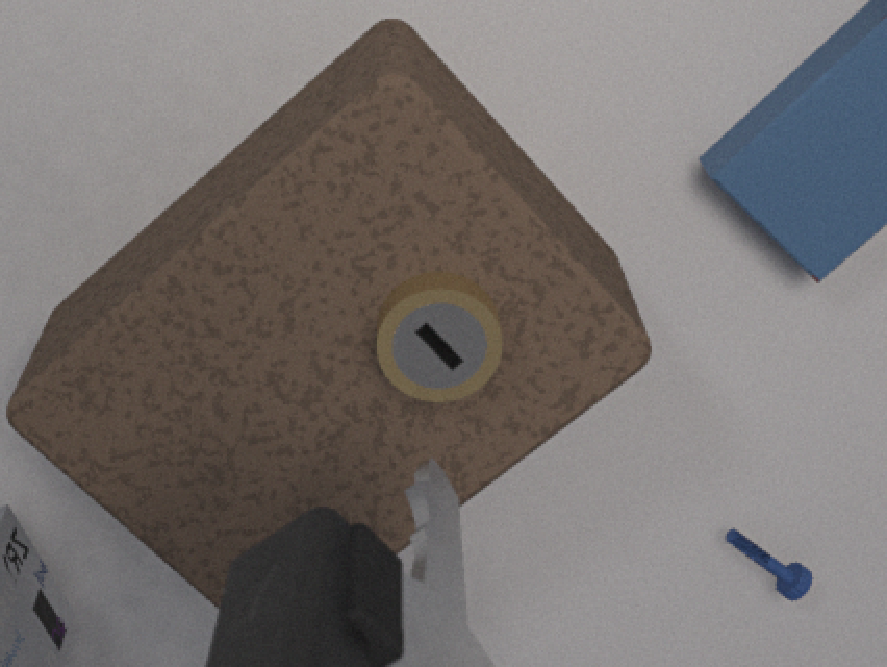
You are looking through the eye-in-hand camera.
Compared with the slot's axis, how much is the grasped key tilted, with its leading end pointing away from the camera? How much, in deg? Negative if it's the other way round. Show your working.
If it were straight, the grasped key would be seen about 31° from end-on
It's seen about 35° from end-on
Its back end leans 35 - 31 = 4° farther from the camera, so its leading end points closer to the camera
Final answer: -4
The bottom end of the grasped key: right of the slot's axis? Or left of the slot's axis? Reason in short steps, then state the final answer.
Leading end at (430, 468), slot at (439, 346)
Gap along the axis ≈ 40.3 mm
Pushed straight in, it lands at (422, 331)
Its miss has a component of 16.2 px left
Scale that way ≈ 6.54 px/mm
Offset = 16.2 / 6.54 = 2.5 mm
Final answer: left
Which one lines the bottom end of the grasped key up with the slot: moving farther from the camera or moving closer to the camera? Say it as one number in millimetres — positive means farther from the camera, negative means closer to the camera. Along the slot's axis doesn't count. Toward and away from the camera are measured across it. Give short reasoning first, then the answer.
Leading end at (430, 468), slot at (439, 346)
Gap along the axis ≈ 40.3 mm
Pushed straight in, it lands at (422, 331)
Its miss has a component of 16.0 px closer to the camera
Scale that way ≈ 5.89 px/mm
Offset = 16.0 / 5.89 = 2.7 mm
Final answer: 2.7
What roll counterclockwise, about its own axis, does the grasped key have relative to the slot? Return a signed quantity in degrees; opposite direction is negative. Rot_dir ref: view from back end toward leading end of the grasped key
-3
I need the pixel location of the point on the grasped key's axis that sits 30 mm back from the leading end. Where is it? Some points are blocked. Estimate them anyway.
(437, 626)
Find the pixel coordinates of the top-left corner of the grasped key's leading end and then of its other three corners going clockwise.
(418, 466), (431, 457), (443, 470), (430, 479)
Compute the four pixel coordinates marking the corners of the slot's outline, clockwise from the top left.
(414, 331), (426, 322), (464, 360), (452, 370)
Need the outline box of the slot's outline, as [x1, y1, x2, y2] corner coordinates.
[414, 322, 464, 370]
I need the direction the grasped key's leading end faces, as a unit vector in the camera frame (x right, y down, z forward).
[0.00, -0.46, 0.89]
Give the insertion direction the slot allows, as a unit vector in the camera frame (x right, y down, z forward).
[-0.01, -0.40, 0.92]
